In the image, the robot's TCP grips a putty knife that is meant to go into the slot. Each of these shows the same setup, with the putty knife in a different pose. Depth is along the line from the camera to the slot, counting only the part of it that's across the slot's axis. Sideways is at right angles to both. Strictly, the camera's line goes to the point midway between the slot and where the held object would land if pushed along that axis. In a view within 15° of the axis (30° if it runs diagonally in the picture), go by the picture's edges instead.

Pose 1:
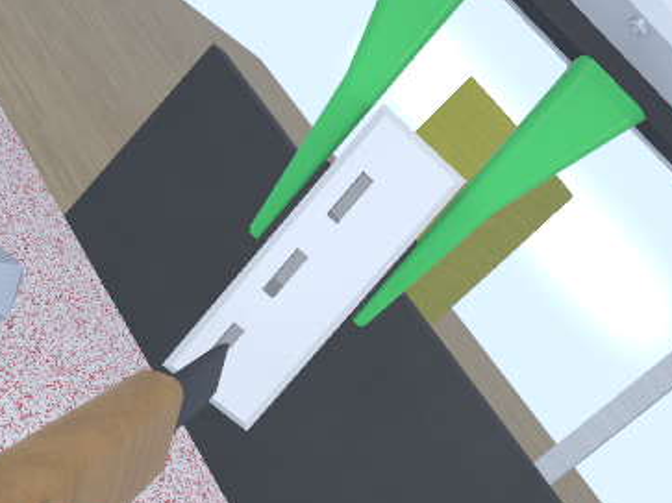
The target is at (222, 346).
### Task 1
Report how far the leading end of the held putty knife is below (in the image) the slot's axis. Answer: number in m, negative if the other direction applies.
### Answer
0.0020

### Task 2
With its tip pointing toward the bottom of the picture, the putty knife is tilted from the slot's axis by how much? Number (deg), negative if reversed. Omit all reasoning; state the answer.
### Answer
0

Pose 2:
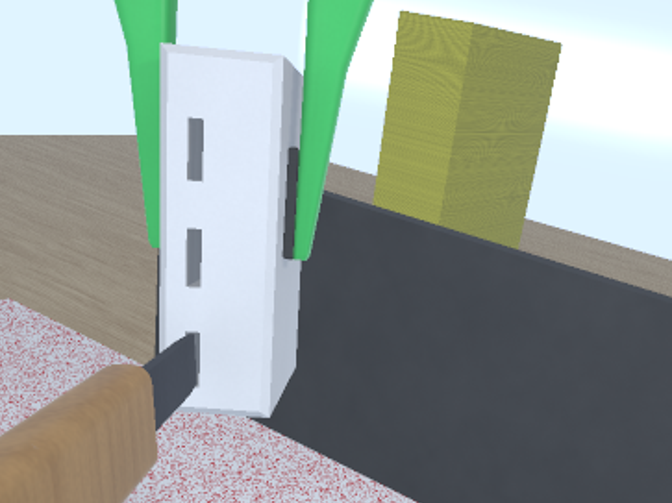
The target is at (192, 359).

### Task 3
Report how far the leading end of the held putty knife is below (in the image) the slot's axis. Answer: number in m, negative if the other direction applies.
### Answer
-0.0012

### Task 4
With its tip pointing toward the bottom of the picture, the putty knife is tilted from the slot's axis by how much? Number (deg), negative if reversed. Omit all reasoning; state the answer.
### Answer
0

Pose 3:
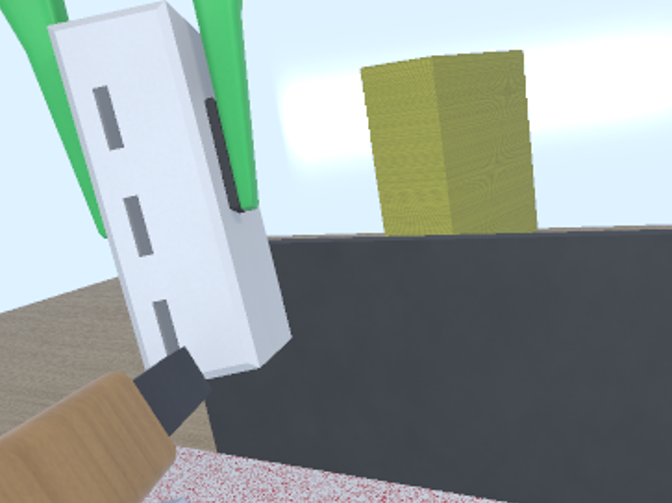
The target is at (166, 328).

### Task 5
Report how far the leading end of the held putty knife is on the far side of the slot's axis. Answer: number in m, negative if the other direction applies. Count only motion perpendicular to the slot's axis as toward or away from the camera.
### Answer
-0.0020
